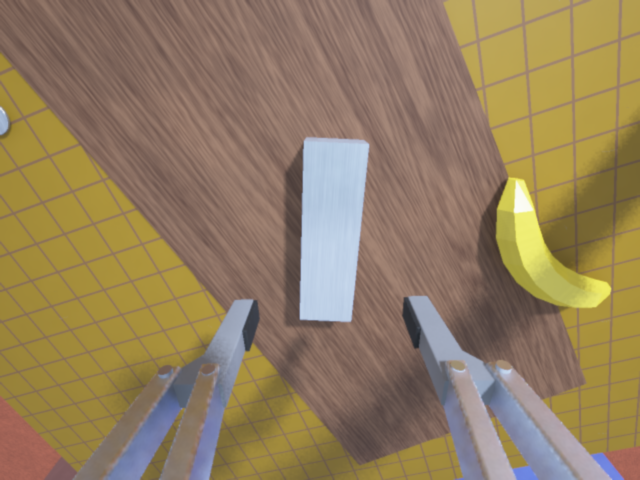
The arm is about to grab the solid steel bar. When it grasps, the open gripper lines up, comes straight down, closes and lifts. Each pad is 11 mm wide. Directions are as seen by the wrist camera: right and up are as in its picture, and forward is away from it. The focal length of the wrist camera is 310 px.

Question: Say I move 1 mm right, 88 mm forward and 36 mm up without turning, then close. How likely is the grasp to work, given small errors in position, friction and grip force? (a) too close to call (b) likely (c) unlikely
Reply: a

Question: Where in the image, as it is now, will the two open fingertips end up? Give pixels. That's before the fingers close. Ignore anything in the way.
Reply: (282, 237) and (373, 235)

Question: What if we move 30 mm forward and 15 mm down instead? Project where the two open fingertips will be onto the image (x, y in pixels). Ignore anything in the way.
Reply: (269, 322) and (388, 320)

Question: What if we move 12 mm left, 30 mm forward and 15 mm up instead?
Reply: (248, 272) and (368, 270)

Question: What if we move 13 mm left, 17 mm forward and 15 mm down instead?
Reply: (240, 330) and (369, 328)
